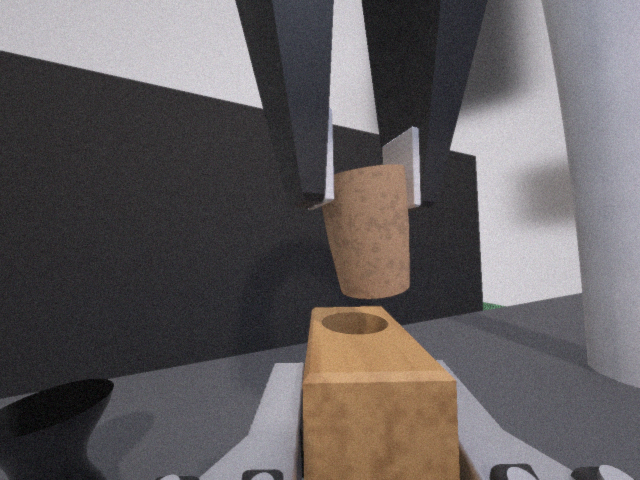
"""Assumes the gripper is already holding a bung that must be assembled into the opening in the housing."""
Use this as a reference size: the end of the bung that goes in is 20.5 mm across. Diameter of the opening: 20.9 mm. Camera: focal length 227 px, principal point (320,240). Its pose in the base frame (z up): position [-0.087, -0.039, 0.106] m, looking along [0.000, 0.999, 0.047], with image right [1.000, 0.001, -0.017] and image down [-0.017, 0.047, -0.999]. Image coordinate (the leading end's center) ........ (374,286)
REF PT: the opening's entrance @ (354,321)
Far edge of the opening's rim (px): (355,312)
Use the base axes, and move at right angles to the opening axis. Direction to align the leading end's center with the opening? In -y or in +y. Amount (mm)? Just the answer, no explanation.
+y, 12.4 mm
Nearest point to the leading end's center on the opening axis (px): (353,279)
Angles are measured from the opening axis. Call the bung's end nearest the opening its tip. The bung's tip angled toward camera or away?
away
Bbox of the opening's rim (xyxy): [321, 312, 388, 334]
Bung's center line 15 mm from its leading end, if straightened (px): (372,229)
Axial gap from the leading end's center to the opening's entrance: 13.4 mm
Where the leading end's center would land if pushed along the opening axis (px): (375,337)
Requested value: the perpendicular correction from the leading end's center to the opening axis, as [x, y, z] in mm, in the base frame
[-3.7, 12.4, 0.2]
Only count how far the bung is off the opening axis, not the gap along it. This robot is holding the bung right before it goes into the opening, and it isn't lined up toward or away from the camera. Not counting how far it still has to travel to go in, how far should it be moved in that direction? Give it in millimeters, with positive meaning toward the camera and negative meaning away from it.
-11.5 mm
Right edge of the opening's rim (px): (388,323)
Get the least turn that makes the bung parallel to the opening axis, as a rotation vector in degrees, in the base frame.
[-7, 8, 0]
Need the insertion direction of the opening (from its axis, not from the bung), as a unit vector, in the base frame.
[0.00, 0.02, -1.00]
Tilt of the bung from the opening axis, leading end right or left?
Right
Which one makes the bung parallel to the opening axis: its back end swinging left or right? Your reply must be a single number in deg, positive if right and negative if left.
+6
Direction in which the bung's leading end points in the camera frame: [0.15, 0.98, 0.09]
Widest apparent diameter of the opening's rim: 67 px
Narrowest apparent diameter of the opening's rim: 22 px
